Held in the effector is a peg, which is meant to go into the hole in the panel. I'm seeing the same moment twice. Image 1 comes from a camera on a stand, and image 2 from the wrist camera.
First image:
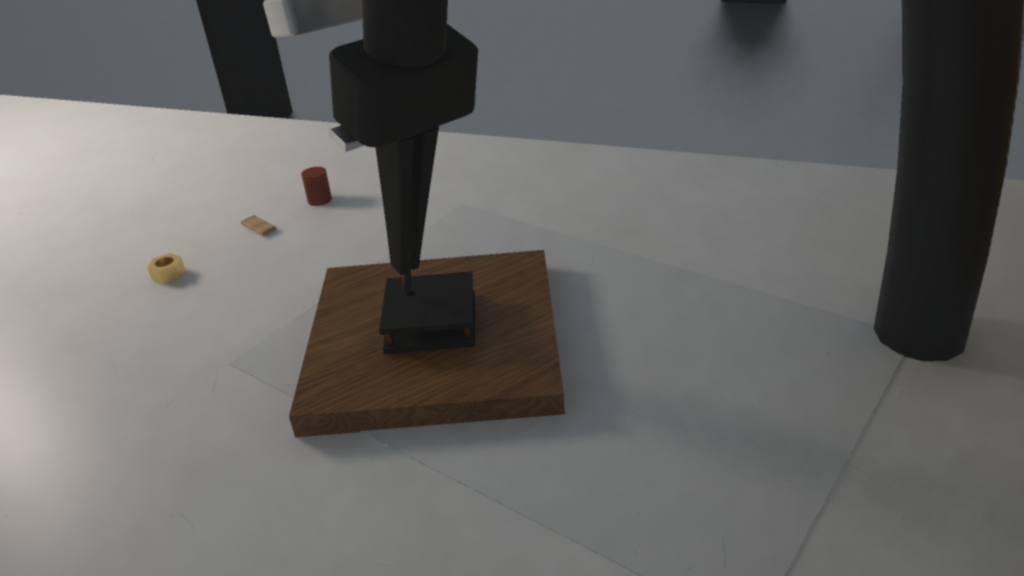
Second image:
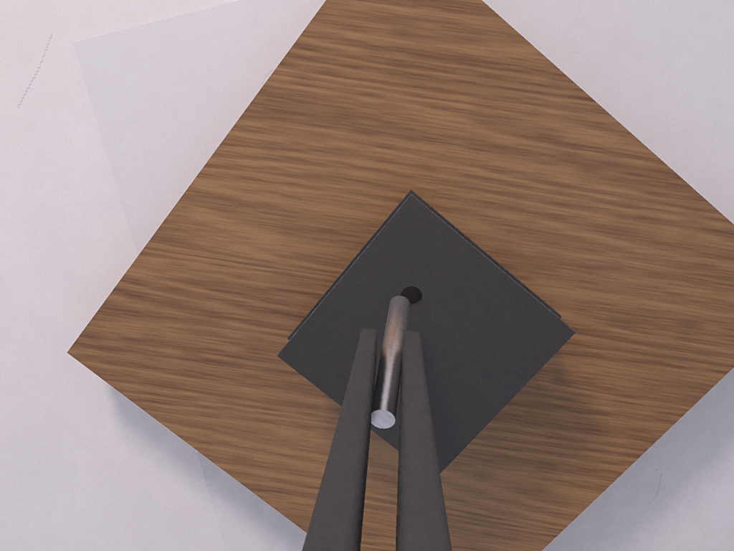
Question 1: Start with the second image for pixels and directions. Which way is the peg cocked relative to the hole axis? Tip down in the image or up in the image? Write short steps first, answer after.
Tip at (399, 304)
30 mm back along its center line: (389, 370)
If it were straight, that would be at (398, 334)
The difference has a component of 38.7 px down in the image
At about 3.72 px/mm, that's 38.7 / 3.72 = 10.4 mm
Its back end leans asin(10.4 / 30) = 20° that way, so its tip points up in the image
Final answer: Up

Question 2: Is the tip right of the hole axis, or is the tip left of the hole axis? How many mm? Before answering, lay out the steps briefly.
Tip at (399, 304), hole at (411, 296)
Gap along the axis ≈ 6.4 mm
Pushed straight in, it lands at (400, 298)
Its miss has a component of 11.1 px left
Scale that way ≈ 3.25 px/mm
Offset = 11.1 / 3.25 = 3.4 mm
Final answer: Left, 3.4 mm

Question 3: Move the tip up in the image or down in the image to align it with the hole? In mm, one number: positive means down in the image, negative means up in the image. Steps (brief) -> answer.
Tip at (399, 304), hole at (411, 296)
Gap along the axis ≈ 6.4 mm
Pushed straight in, it lands at (400, 298)
Its miss has a component of 2.1 px down in the image
Scale that way ≈ 3.15 px/mm
Offset = 2.1 / 3.15 = 0.7 mm
Final answer: -0.7

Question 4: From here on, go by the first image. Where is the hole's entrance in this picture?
(410, 293)

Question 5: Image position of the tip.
(406, 288)

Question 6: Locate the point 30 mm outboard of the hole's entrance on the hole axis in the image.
(405, 259)

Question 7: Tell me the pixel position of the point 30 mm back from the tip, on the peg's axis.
(406, 263)

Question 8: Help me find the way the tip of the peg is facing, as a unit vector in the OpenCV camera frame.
[-0.11, 0.61, 0.78]

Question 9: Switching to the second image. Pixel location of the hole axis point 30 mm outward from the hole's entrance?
(411, 325)

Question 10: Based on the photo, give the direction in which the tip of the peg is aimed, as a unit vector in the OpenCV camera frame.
[0.13, -0.55, 0.83]

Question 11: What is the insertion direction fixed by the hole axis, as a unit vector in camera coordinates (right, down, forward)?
[0.06, -0.22, 0.97]

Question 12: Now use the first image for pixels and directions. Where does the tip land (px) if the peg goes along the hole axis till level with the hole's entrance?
(407, 295)
